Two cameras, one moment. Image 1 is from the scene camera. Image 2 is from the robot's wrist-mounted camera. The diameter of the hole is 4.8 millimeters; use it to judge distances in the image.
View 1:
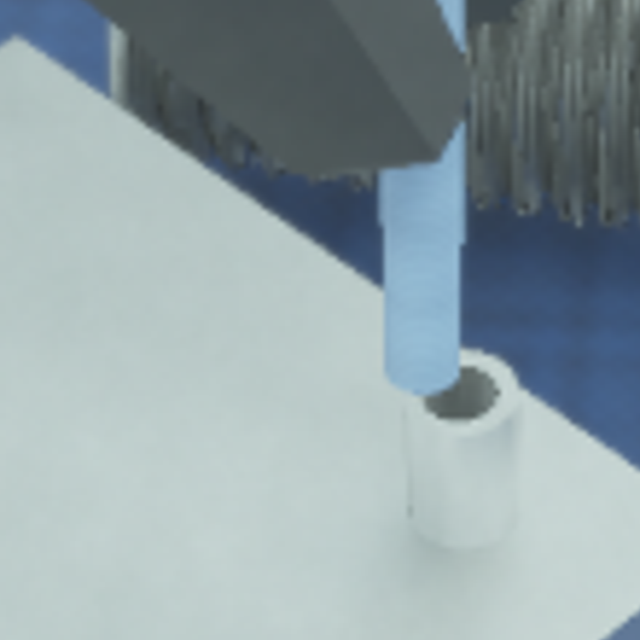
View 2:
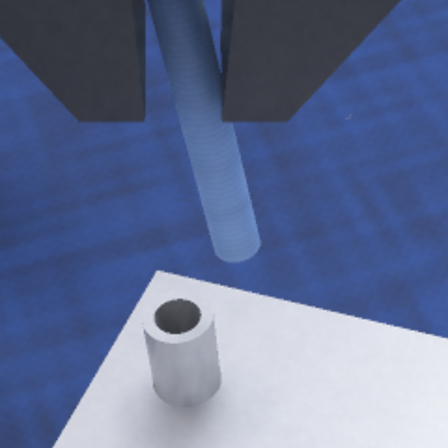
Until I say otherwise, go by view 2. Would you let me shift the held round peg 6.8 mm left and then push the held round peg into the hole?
Not yet. Swing the held round peg's tail end 6° right, pivoting on its tip. Then make that move, and push it straight in.
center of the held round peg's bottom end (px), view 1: (422, 376)
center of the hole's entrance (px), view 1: (459, 393)
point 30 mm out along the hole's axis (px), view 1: (440, 6)
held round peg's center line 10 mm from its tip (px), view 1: (421, 238)
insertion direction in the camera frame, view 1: [0.05, 0.56, 0.83]
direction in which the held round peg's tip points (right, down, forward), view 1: [0.00, 0.63, 0.77]
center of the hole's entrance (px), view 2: (177, 316)
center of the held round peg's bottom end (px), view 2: (238, 249)
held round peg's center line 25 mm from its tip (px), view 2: (185, 40)
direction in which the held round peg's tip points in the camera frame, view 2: [0.20, 0.67, 0.71]
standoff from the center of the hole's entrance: 8.1 mm
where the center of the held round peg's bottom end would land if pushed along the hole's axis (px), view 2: (244, 306)
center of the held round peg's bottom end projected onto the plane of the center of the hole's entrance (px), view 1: (428, 472)
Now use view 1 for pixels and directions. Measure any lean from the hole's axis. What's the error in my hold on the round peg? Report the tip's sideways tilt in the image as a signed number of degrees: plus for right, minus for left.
-3°
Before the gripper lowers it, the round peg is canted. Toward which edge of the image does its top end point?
Right
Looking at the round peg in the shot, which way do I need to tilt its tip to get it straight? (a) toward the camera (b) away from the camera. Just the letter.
b
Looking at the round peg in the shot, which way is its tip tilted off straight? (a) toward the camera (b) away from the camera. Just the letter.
a
